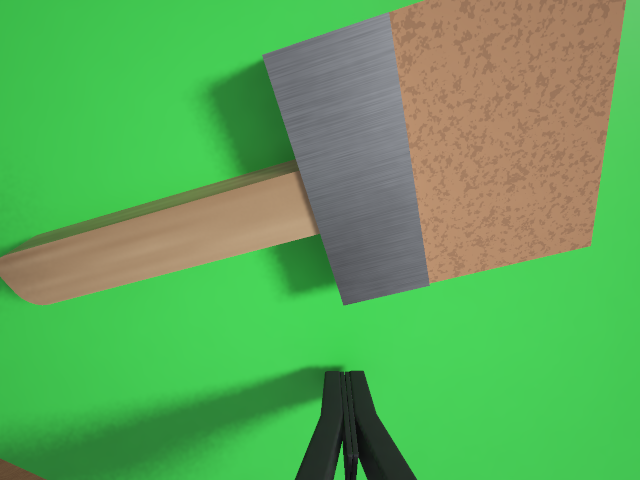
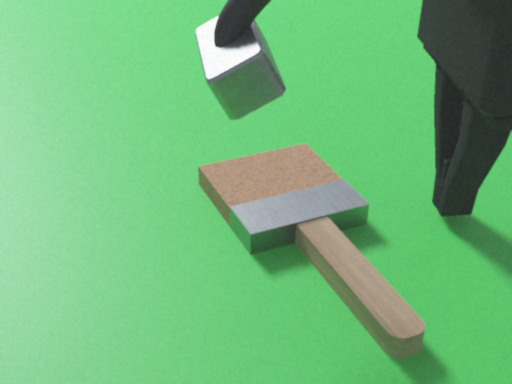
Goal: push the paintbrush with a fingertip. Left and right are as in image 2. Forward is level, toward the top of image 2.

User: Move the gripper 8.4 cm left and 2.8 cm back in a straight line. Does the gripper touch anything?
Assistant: Yes
